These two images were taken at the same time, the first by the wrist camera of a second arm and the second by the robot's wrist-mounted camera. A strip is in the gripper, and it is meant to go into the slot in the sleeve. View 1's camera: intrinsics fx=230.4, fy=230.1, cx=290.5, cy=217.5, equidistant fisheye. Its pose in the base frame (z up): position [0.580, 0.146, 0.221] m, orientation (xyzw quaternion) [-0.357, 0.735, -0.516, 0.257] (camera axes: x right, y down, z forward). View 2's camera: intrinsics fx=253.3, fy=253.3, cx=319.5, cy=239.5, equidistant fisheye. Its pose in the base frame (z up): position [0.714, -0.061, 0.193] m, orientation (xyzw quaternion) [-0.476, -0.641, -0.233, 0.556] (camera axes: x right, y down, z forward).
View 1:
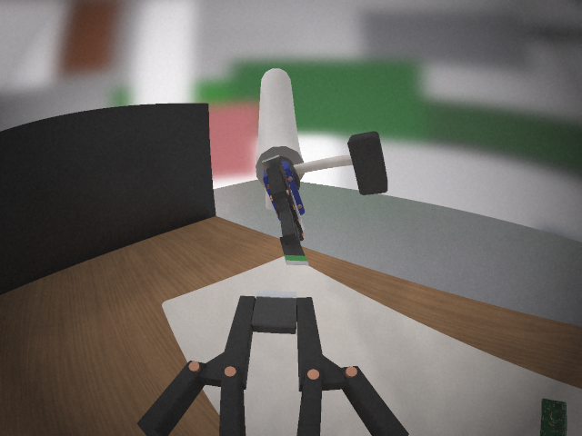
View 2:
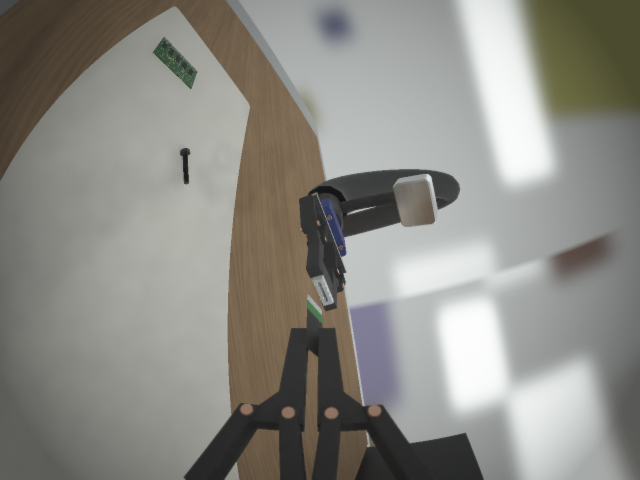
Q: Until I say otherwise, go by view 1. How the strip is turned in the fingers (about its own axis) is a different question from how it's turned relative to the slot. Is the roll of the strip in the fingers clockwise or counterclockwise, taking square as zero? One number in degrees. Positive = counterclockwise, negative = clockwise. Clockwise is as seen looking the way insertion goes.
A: +29
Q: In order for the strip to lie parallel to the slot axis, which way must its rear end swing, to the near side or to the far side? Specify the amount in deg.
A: 1° to the near side
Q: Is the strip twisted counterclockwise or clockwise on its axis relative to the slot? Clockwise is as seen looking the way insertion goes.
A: counterclockwise
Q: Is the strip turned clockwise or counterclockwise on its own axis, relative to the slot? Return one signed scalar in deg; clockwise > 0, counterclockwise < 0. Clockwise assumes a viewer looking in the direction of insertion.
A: -10
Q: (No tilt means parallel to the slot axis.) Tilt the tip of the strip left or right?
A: Left
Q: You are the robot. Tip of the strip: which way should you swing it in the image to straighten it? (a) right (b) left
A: b
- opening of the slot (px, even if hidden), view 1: (277, 294)
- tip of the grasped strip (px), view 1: (297, 264)
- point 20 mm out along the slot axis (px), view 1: (279, 271)
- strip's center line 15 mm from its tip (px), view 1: (293, 251)
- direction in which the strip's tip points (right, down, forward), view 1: [0.18, 0.44, -0.88]
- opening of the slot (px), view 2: (323, 292)
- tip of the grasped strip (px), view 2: (314, 302)
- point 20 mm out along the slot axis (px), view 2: (322, 310)
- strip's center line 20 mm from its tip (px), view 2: (314, 331)
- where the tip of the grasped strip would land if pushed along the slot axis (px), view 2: (317, 278)
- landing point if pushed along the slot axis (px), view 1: (297, 295)
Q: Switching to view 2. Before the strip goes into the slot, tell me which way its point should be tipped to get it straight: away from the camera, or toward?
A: Away
